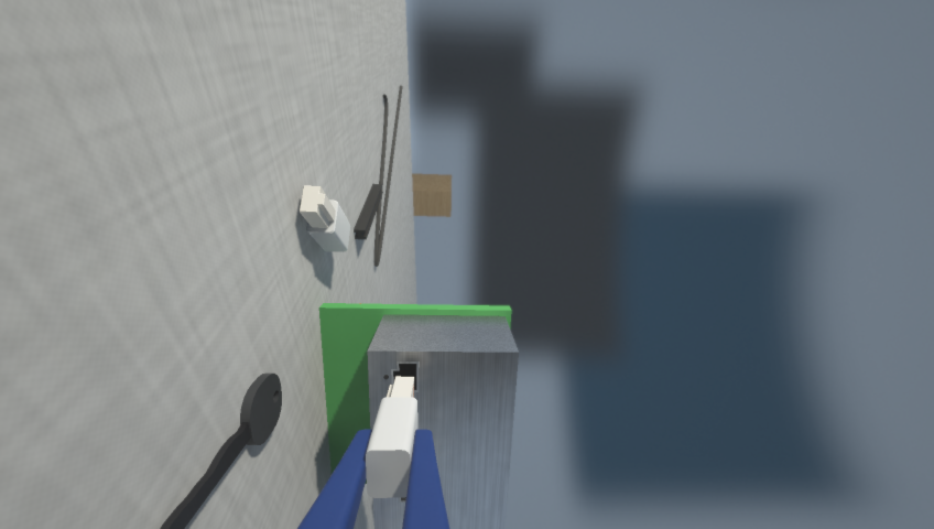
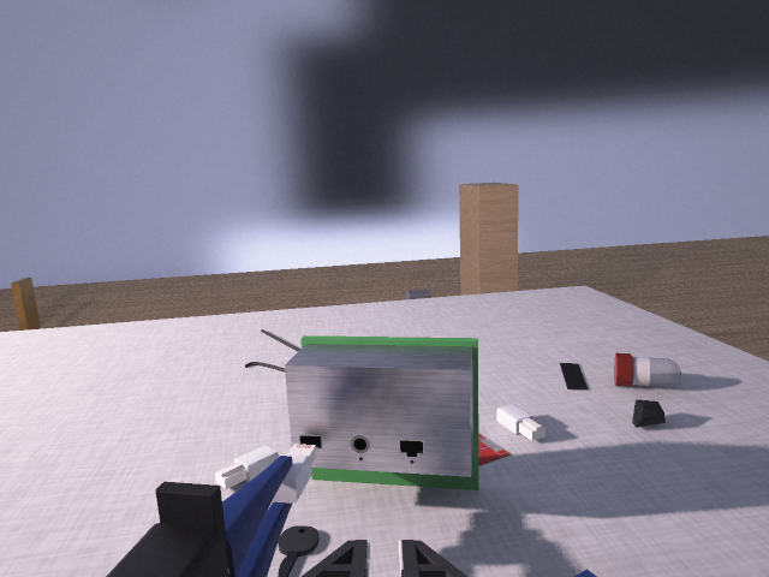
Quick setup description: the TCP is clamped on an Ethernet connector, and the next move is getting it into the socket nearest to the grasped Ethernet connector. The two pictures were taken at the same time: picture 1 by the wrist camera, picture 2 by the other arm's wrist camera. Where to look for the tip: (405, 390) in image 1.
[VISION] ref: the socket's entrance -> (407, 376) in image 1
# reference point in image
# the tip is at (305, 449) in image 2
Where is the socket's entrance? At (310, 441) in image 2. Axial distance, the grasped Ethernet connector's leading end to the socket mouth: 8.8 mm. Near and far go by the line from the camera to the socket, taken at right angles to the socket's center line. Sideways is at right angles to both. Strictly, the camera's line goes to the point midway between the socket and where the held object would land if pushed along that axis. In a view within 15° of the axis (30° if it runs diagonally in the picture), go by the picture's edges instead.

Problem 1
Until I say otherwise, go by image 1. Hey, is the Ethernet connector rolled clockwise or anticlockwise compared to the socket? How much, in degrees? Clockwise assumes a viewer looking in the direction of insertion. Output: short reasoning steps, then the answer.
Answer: Across its tip, its midline runs from (393, 390) to (417, 390)
Matched to the socket, that would run from (393, 390) to (417, 390)
So it's rolled about 0°
=> 0°
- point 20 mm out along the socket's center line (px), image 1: (401, 409)
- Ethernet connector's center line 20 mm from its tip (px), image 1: (397, 427)
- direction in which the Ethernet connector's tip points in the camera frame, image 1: [-0.04, -0.26, 0.96]
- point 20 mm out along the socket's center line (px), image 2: (298, 460)
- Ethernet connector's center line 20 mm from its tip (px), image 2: (293, 470)
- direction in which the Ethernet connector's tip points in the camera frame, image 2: [0.17, -0.23, 0.96]
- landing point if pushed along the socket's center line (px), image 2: (310, 441)
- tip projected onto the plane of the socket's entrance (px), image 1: (407, 376)
